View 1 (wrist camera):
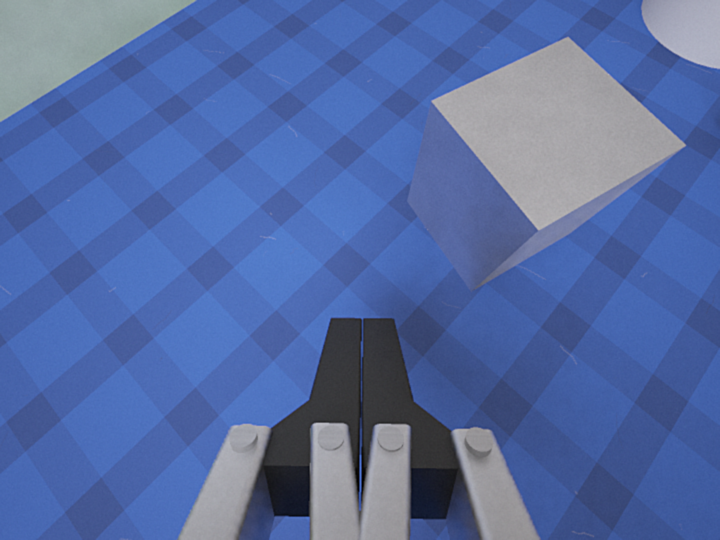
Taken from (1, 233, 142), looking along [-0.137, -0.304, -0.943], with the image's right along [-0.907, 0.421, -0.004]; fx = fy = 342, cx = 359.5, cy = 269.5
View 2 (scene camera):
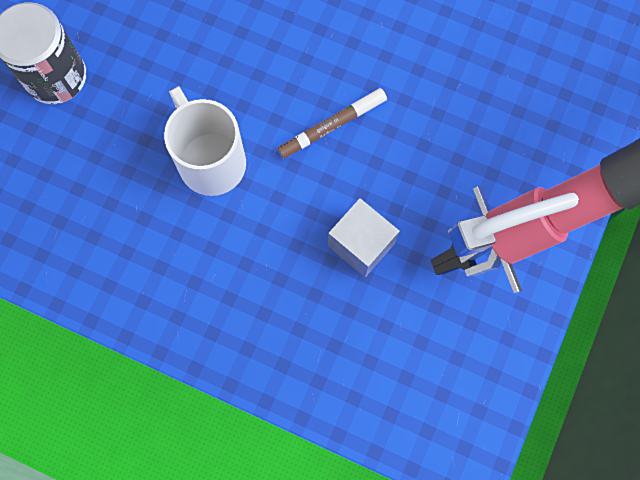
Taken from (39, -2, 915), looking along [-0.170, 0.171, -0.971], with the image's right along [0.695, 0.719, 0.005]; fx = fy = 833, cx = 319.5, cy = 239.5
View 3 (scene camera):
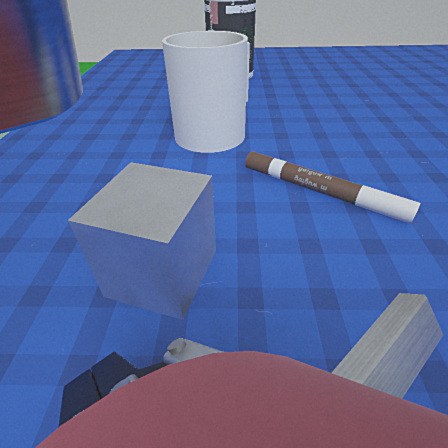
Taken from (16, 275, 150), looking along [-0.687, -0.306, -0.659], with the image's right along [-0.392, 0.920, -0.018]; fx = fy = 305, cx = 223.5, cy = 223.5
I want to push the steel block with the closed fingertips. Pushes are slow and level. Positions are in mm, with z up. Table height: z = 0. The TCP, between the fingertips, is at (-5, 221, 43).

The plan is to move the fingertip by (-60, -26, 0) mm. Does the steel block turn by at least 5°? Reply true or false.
false

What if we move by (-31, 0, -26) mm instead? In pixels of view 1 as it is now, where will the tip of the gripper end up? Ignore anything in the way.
(438, 314)

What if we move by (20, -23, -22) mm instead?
(283, 314)

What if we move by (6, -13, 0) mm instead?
(323, 308)
